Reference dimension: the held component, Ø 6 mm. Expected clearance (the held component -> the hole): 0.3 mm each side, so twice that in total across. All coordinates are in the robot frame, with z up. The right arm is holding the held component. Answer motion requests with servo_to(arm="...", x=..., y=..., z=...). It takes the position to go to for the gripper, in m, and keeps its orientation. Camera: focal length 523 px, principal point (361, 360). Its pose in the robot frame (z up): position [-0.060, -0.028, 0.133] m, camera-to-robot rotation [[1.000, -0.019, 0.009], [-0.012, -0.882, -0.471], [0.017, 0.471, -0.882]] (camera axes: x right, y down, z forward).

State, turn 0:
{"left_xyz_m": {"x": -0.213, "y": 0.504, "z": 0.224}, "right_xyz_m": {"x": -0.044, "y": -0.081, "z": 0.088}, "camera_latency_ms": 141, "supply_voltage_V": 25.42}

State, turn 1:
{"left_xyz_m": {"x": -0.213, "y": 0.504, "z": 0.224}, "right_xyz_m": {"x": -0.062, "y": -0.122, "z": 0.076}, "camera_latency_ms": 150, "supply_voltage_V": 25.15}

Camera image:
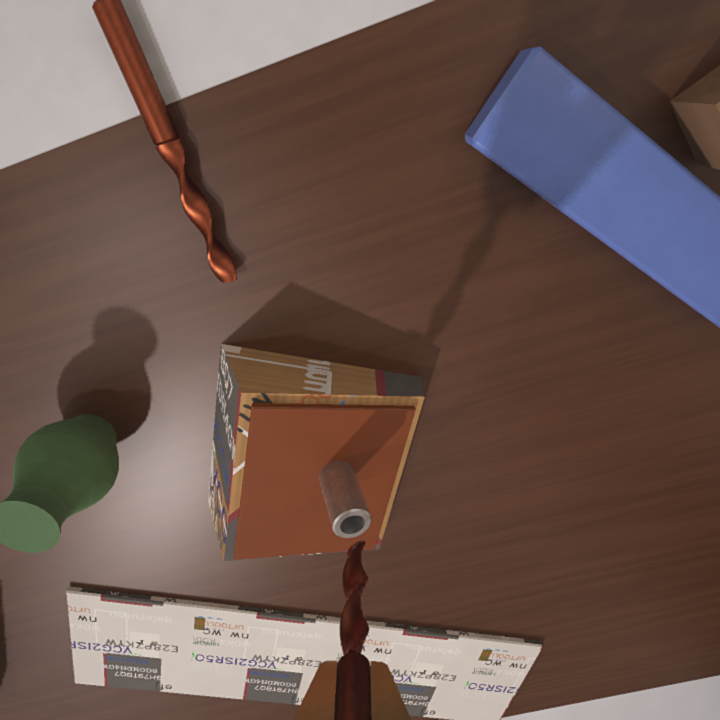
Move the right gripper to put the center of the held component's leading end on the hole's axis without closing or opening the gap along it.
servo_to(arm="right", x=-0.062, y=-0.119, z=0.076)
